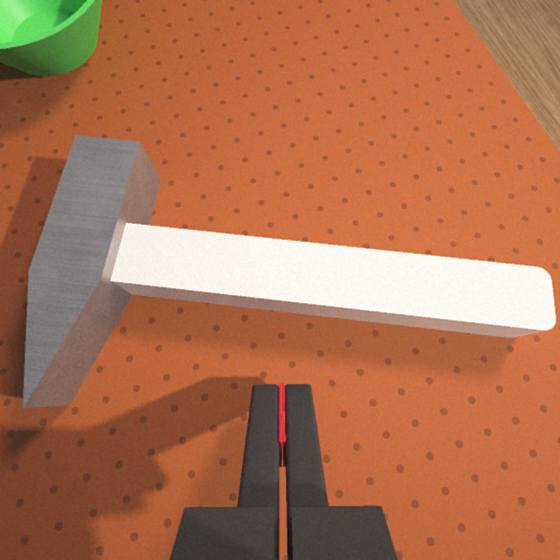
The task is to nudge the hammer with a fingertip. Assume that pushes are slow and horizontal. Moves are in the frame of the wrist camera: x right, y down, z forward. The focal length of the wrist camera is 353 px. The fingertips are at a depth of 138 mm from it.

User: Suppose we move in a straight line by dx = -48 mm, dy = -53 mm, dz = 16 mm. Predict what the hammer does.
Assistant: It slides, and turns counterclockwise by about 15° (seen from above).
